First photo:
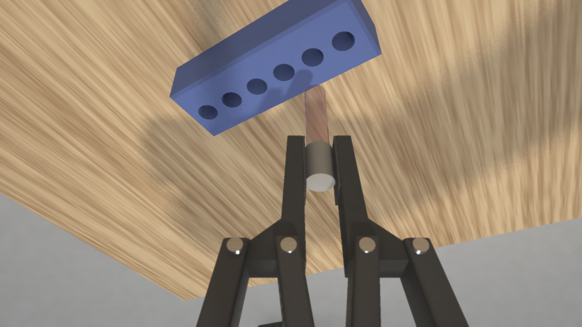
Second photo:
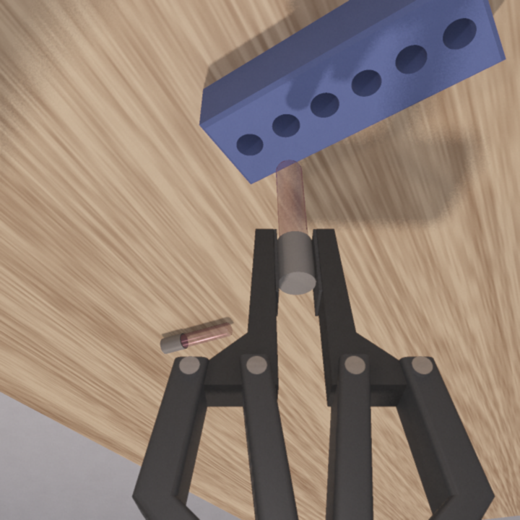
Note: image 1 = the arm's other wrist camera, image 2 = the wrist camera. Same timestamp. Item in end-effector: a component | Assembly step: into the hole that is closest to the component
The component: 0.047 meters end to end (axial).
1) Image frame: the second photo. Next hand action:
It's lined up and straight, so slide it straight in.
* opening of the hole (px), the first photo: [312, 57]
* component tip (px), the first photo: [314, 91]
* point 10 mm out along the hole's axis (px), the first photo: [313, 71]
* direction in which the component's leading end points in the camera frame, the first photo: [0.01, -0.77, 0.64]
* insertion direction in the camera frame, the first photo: [0.00, -0.77, 0.64]
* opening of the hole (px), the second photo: [286, 125]
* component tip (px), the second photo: [288, 168]
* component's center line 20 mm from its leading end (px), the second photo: [291, 212]
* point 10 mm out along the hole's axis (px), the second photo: [287, 143]
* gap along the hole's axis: 23.2 mm
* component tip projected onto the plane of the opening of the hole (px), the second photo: [286, 125]
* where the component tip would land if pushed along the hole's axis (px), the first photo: [312, 57]
